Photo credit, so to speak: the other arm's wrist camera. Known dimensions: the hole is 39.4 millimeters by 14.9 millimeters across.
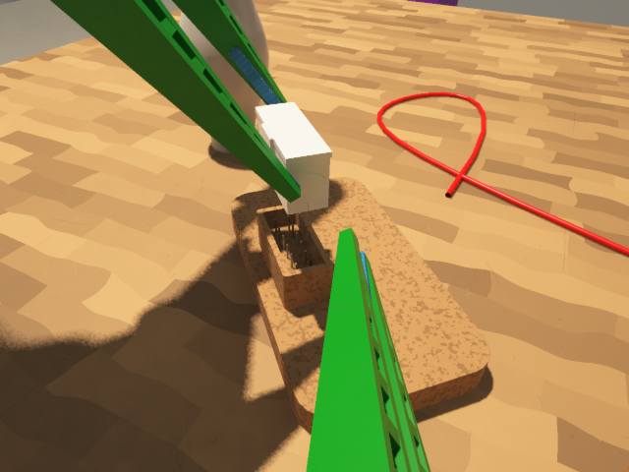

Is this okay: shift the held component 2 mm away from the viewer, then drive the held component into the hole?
Yes. It's already straight, so go ahead.
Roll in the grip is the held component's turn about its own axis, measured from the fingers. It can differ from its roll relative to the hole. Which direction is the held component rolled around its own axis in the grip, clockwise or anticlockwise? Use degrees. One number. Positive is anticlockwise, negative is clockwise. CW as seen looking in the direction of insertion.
17
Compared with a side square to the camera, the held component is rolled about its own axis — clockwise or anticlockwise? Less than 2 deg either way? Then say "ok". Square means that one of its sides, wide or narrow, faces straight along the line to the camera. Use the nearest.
anticlockwise
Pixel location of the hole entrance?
x=292, y=235
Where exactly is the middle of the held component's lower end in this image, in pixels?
x=291, y=182
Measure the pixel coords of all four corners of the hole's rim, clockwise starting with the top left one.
x=262, y=212, x=295, y=206, x=325, y=263, x=288, y=271
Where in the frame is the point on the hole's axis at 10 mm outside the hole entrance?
x=291, y=216
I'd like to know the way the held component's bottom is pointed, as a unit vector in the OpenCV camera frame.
[-0.02, 0.78, 0.63]
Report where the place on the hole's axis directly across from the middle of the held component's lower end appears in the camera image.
x=291, y=179
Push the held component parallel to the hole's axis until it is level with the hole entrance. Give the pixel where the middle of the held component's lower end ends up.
x=292, y=238
